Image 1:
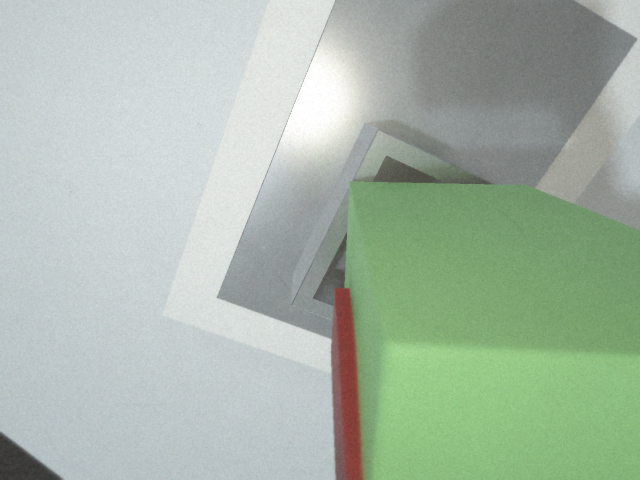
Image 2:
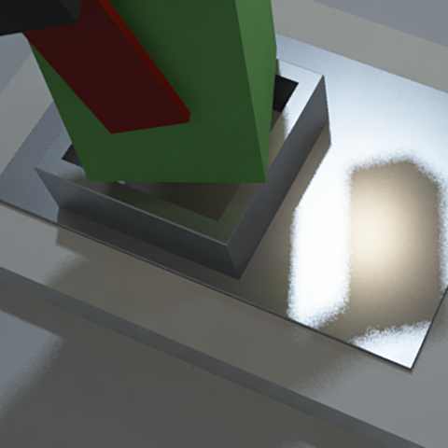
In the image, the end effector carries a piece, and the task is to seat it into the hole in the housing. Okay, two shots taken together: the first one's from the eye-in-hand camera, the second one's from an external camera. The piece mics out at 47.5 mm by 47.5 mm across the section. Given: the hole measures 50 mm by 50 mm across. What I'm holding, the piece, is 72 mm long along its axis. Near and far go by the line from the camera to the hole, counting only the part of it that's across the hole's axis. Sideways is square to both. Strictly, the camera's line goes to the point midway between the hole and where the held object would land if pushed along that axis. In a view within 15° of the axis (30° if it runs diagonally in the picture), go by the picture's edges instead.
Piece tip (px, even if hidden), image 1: [425, 261]
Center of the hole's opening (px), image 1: [418, 262]
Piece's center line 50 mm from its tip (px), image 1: [501, 388]
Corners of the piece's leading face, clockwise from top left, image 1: [351, 183], [522, 186], [490, 330], [344, 324]
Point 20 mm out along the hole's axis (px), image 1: [441, 296]
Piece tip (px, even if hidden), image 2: [187, 113]
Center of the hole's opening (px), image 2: [182, 120]
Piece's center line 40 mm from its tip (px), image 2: [161, 13]
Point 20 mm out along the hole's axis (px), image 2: [167, 78]
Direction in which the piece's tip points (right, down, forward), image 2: [-0.02, 0.52, 0.85]
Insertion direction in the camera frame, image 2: [0.00, 0.46, 0.89]
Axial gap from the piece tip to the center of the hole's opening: 4 mm
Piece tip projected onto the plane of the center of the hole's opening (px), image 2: [190, 121]
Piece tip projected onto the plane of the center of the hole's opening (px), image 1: [421, 255]

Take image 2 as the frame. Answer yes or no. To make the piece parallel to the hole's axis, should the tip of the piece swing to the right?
Yes

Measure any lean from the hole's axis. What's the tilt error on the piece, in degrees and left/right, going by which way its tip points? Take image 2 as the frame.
3° left

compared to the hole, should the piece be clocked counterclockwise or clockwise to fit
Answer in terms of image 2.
clockwise

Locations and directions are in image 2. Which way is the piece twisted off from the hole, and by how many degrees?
Counterclockwise, 23°

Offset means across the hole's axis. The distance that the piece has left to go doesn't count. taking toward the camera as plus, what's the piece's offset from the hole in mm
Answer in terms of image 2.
+1 mm

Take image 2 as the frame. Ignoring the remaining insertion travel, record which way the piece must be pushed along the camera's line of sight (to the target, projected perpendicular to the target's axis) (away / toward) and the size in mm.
Away, 1 mm

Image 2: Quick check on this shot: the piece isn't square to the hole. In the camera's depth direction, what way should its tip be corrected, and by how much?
Away from the camera, 3°

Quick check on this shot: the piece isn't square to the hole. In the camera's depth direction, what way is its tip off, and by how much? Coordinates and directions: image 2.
Toward the camera, 3°

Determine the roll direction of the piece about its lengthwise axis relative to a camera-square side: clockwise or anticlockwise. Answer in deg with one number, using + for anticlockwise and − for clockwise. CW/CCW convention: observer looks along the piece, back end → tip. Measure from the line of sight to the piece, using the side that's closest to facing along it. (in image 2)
-18

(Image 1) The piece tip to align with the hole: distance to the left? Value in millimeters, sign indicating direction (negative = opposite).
+2

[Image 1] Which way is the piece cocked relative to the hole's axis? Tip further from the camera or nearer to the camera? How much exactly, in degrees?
Further, 4°

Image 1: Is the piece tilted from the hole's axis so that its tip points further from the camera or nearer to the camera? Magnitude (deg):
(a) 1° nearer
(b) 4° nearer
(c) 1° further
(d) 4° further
d
